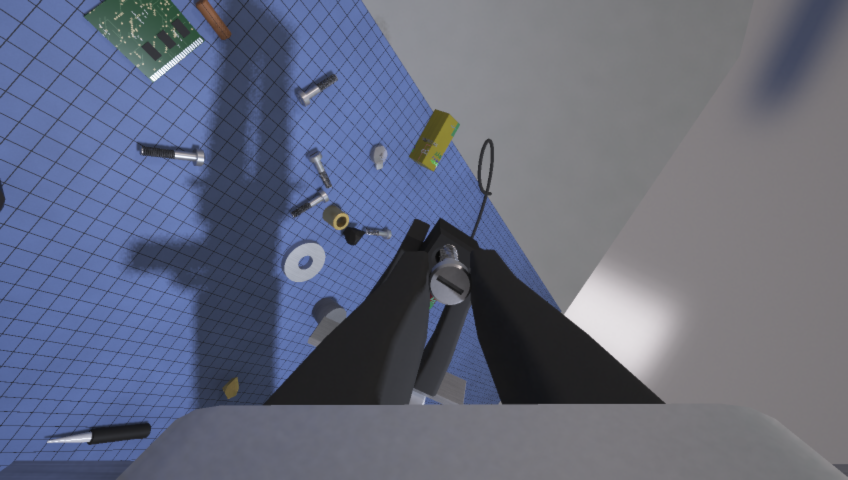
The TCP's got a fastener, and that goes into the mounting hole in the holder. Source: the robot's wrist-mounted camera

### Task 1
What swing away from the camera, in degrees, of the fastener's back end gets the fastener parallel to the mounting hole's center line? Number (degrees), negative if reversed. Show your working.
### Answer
Tip at (448, 252)
30 mm back along its center line: (449, 272)
If it were straight, that would be at (450, 272)
The difference has a component of 0.4 px towards the camera
At about 2.5 px/mm, that's 0.4 / 2.5 = 0.2 mm
Its back end leans asin(0.2 / 30) = 0° that way
Final answer: 0
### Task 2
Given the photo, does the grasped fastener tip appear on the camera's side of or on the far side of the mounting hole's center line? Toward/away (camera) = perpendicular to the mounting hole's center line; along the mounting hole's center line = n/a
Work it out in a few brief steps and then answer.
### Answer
Tip at (448, 252), mounting hole at (444, 258)
Gap along the axis ≈ 9.8 mm
Pushed straight in, it lands at (448, 247)
Its miss has a component of 11.1 px towards the camera
Scale that way ≈ 1.99 px/mm
Offset = 11.1 / 1.99 = 5.6 mm
Final answer: camera's side
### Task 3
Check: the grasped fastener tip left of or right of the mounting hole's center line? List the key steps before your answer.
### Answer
Tip at (448, 252), mounting hole at (444, 258)
Gap along the axis ≈ 9.8 mm
Pushed straight in, it lands at (448, 247)
Its miss has a component of 4.6 px right
Scale that way ≈ 2.07 px/mm
Offset = 4.6 / 2.07 = 2.2 mm
Final answer: right
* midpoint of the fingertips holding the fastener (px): (449, 278)
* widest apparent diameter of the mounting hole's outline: 18 px
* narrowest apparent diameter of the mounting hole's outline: 17 px
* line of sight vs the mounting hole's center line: 16°
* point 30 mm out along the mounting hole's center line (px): (444, 278)
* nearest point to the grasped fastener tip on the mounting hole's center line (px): (444, 264)
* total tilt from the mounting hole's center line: 0°
